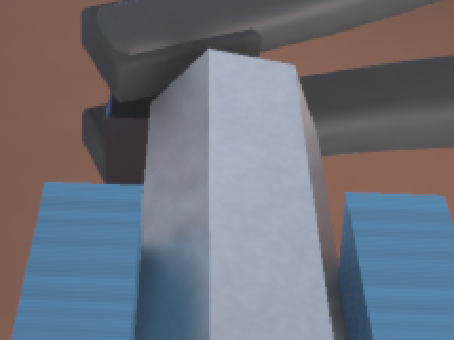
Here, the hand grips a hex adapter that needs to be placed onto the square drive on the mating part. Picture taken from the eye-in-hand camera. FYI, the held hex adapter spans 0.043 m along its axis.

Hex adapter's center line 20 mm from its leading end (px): [239, 244]
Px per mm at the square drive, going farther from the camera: 7.1
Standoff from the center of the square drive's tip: 0.7 mm
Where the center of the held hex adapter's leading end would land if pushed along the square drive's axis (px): [234, 114]
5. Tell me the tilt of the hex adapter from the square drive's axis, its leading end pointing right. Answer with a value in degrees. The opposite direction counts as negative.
-1
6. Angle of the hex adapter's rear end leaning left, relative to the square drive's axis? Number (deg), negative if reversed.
-1
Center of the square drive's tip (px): [145, 153]
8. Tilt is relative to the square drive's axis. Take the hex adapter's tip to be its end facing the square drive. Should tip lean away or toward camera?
toward
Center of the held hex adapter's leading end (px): [234, 118]
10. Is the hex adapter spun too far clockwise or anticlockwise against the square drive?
clockwise
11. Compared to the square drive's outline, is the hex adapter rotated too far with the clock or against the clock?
with
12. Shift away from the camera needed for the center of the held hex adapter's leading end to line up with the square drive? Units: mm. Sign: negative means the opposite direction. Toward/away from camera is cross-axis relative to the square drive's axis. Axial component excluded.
6.3
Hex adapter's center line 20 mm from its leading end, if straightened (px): [233, 249]
